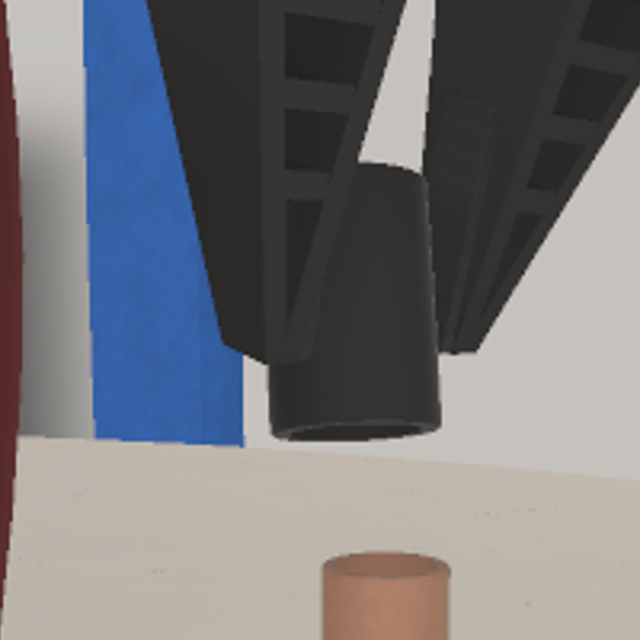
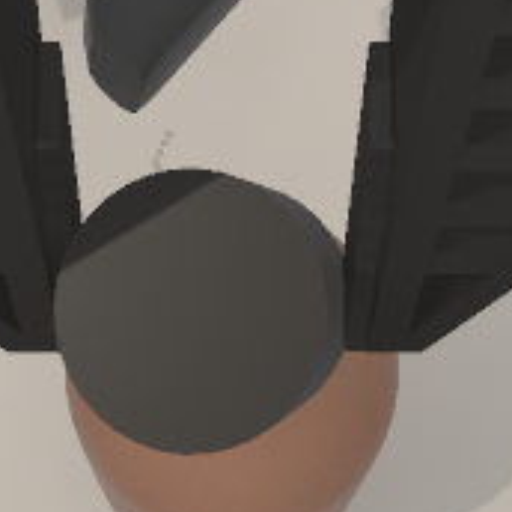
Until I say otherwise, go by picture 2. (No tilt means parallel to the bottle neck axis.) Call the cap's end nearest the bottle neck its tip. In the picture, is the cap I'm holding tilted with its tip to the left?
No
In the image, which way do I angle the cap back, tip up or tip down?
Tip down
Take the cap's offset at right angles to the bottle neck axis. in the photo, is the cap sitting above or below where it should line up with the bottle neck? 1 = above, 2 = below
2
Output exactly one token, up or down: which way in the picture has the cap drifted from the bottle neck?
down
